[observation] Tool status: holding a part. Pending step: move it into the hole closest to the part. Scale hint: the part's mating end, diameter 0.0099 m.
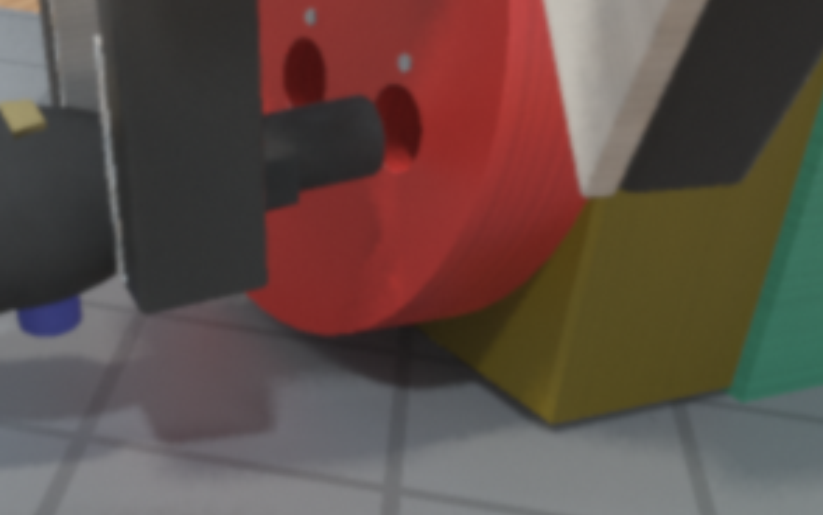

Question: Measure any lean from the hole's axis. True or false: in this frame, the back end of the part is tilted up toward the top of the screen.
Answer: False
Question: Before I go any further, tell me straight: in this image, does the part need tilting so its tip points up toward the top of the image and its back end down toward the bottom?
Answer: No
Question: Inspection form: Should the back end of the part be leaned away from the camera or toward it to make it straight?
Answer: The back end should be leaned 14° toward the camera.
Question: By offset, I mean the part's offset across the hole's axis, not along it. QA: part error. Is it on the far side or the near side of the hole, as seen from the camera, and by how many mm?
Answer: Near side, 2.2 mm
